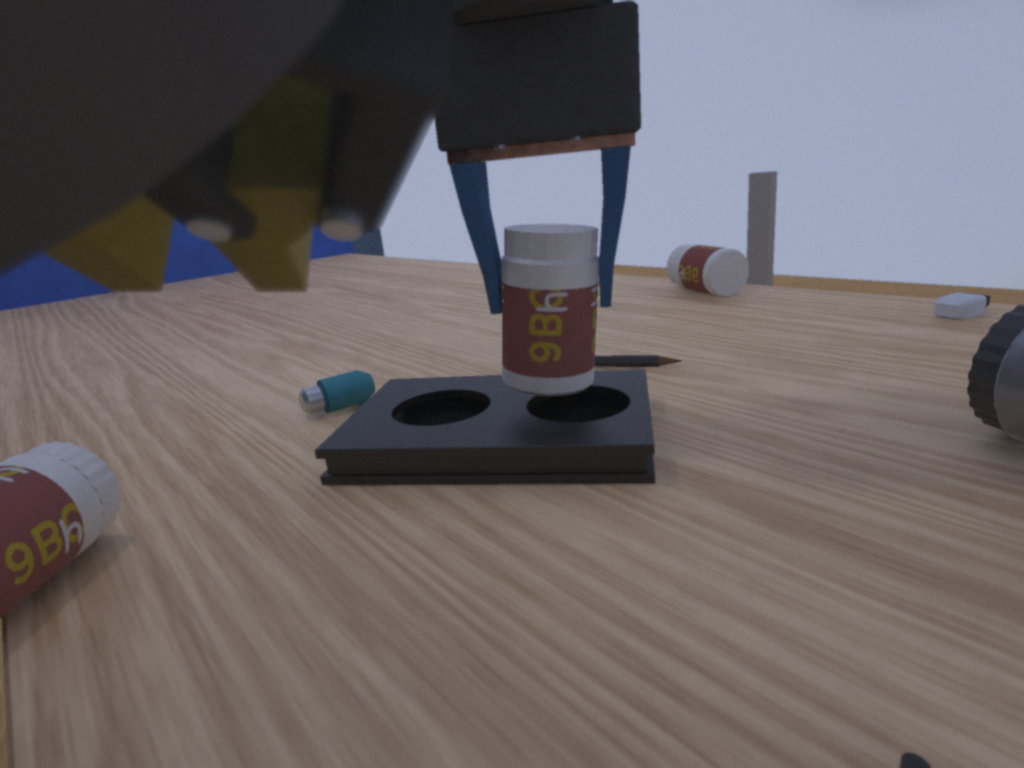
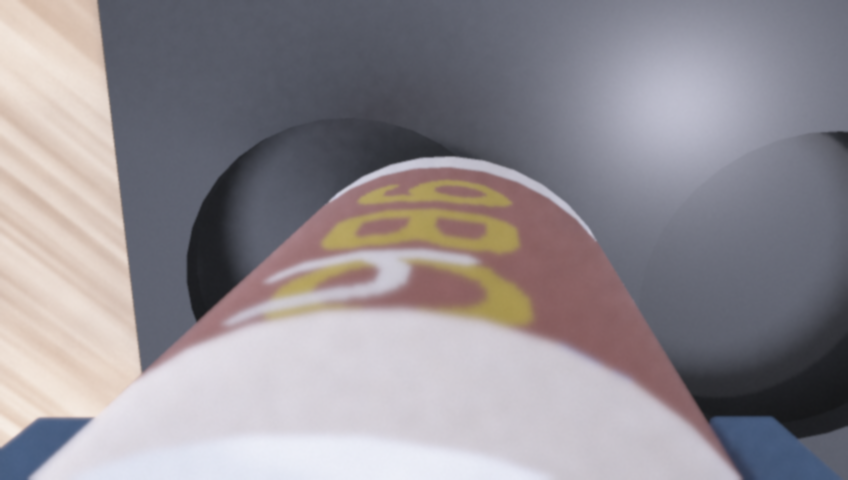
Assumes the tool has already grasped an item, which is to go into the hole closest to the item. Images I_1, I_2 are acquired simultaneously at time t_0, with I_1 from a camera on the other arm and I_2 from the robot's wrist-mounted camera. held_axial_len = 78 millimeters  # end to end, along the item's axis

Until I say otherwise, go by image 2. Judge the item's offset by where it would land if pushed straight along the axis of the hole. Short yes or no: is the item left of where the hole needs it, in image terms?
No
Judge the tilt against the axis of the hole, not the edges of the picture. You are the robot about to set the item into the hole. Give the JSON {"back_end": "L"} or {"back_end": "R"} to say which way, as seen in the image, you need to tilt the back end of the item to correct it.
{"back_end": "R"}
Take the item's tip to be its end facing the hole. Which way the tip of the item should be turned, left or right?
It should be turned to the left.
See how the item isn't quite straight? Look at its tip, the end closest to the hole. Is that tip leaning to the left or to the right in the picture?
Right
